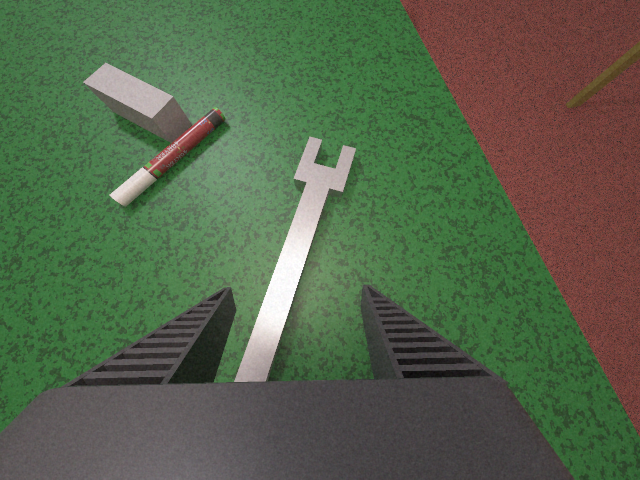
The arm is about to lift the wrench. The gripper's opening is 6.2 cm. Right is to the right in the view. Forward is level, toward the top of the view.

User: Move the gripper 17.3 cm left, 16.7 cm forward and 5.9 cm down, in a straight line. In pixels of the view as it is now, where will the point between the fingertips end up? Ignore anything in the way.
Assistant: (121, 117)

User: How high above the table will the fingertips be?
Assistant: 4.5 cm

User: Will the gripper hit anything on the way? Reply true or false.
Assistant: false

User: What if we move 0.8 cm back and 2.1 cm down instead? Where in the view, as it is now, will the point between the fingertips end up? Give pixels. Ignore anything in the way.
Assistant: (300, 314)

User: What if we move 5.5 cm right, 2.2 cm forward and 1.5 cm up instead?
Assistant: (417, 245)
